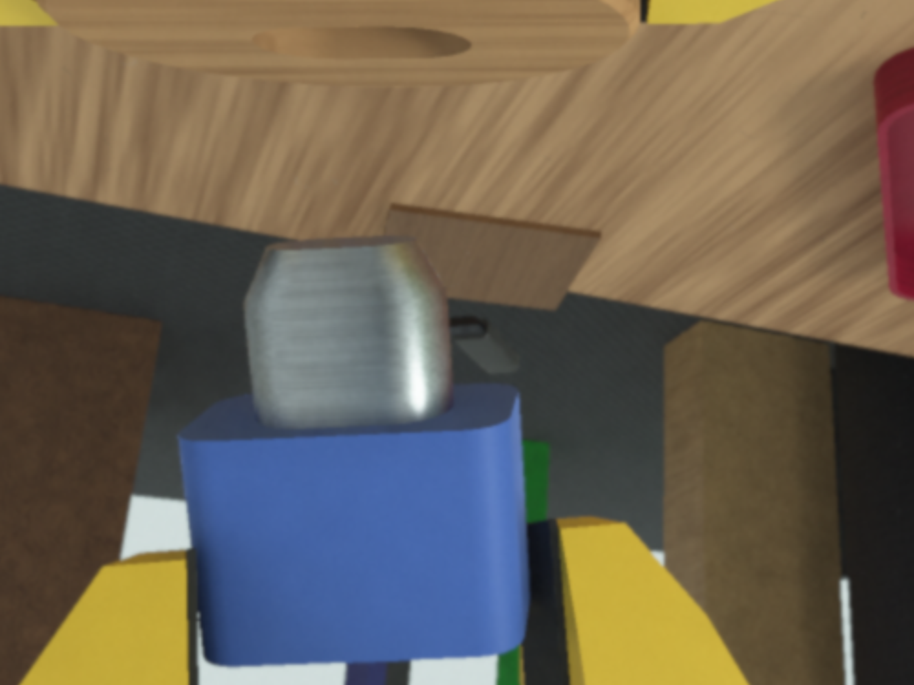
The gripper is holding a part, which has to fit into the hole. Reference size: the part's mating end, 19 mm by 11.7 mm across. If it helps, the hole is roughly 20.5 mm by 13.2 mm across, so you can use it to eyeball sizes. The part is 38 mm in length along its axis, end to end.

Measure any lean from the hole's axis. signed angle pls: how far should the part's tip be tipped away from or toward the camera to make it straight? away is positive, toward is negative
+10.0°
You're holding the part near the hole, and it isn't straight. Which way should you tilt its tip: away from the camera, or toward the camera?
away
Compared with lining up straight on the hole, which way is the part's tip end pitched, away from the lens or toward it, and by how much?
Toward the lens, 10.0°
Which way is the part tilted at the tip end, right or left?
Left
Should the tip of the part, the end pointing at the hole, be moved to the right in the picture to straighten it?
Yes
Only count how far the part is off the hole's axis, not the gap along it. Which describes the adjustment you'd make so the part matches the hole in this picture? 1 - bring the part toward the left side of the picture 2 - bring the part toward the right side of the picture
2
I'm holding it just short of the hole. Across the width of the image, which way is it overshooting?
To the left.
